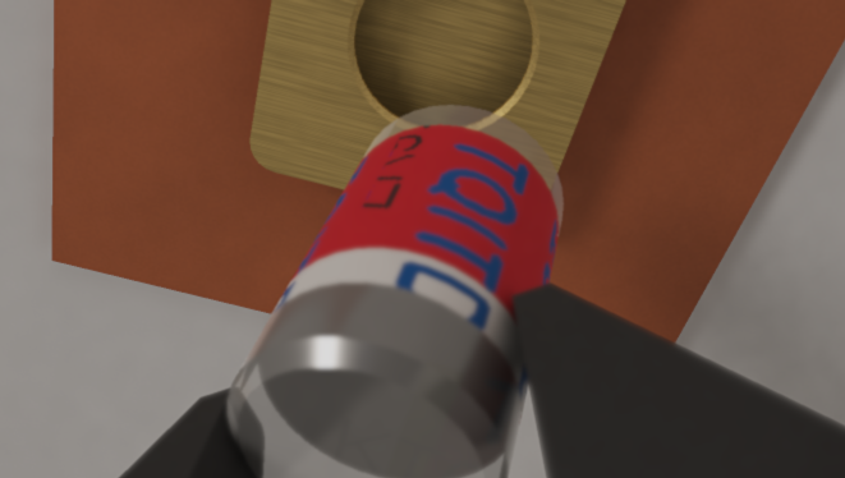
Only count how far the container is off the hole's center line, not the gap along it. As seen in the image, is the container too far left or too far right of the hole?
Too far right
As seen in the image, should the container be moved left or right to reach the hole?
Left
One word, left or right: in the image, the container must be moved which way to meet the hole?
left
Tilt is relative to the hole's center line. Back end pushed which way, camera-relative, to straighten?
Toward the camera.
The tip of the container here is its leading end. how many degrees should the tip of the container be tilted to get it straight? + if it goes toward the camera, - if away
-5.1°
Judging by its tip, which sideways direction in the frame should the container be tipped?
Left
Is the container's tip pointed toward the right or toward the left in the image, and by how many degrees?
Toward the right, 10.5°
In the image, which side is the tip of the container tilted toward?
Right
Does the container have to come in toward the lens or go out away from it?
in
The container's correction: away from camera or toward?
Toward the camera.
